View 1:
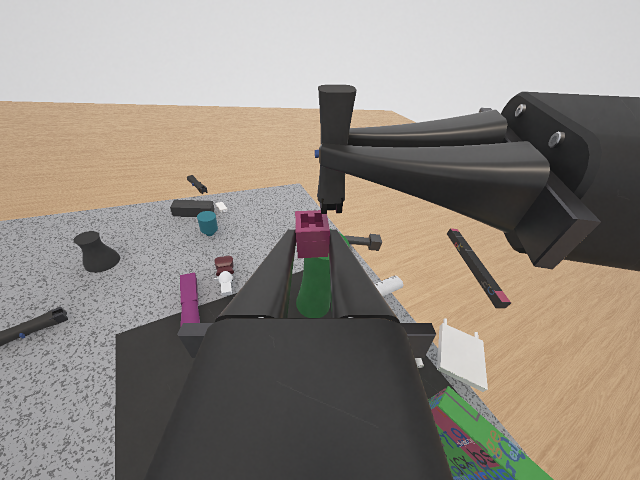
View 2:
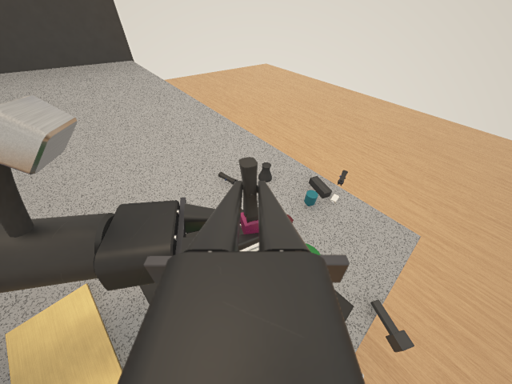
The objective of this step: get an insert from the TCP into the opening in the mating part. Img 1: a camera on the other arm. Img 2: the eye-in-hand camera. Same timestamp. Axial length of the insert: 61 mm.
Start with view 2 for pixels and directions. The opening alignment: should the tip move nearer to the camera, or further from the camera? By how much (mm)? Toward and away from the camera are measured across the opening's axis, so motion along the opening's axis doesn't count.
11 mm further

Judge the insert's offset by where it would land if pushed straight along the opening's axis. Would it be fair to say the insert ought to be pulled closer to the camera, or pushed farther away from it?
pushed

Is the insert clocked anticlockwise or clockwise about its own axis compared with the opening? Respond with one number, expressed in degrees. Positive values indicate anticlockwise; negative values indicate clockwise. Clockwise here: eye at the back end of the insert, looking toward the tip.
0

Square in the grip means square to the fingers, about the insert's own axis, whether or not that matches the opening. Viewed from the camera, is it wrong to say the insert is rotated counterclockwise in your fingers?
No

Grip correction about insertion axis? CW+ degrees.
+19°
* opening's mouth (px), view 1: (311, 220)
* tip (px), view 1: (330, 207)
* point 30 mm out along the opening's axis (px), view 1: (311, 177)
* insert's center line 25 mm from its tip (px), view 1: (332, 168)
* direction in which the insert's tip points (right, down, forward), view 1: [-0.02, 0.71, 0.70]
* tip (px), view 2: (251, 216)
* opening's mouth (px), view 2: (251, 216)
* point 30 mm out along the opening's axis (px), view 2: (250, 194)
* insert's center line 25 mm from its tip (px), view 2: (250, 197)
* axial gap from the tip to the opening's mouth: 12 mm
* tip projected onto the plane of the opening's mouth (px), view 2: (251, 225)
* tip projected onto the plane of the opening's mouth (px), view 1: (329, 222)
